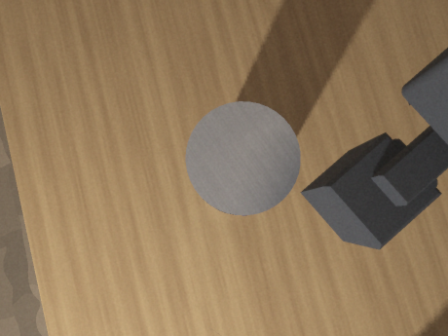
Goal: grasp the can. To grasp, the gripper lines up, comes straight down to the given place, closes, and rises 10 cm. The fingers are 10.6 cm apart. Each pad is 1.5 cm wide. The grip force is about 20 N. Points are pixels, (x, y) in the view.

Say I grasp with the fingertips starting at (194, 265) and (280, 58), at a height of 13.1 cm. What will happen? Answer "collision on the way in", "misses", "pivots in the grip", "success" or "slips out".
success
